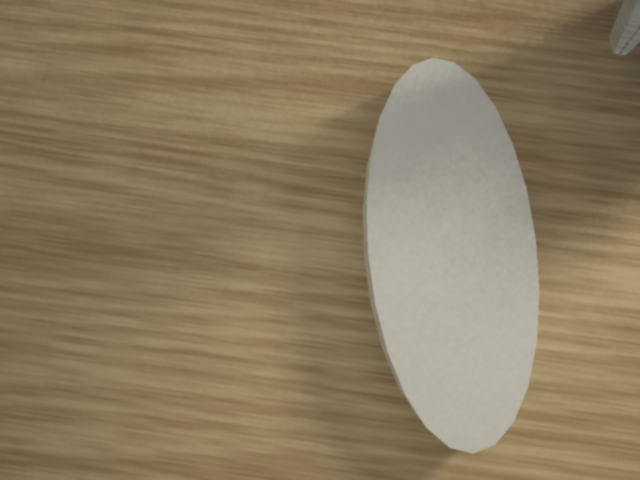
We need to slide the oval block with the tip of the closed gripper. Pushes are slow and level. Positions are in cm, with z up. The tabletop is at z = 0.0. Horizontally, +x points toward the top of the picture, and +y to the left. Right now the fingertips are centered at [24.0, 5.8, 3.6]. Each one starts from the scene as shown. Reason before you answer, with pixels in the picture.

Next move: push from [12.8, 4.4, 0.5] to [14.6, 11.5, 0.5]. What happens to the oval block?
Center of mass: [446, 248]
Path: [621, 293] to [475, 258]
The line of the push goes through the center of mass.
That leaves almost no lever to turn it.
Answer: It slides along with almost no turn.

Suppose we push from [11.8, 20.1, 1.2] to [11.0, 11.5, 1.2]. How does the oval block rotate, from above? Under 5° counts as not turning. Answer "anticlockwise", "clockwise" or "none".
Center of mass: [446, 248]
Path: [303, 314] to [484, 333]
Looking along the push, its line passes 3.9 cm right of the center of mass.
Pushing on the right turns it counterclockwise.
Answer: anticlockwise

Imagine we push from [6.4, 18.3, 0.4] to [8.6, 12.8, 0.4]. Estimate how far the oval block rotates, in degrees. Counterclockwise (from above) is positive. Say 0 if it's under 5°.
Center of mass: [446, 248]
Path: [340, 428] to [452, 380]
Looking along the push, its line passes 6.1 cm right of the center of mass.
Pushing on the right turns it counterclockwise.
Answer: 19

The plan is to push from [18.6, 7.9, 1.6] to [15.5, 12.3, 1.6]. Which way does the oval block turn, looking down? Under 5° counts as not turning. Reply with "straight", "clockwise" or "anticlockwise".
Center of mass: [446, 248]
Path: [554, 173] to [465, 238]
Looking along the push, its line passes 0.1 cm left of the center of mass.
That leaves almost no lever to turn it.
Answer: straight
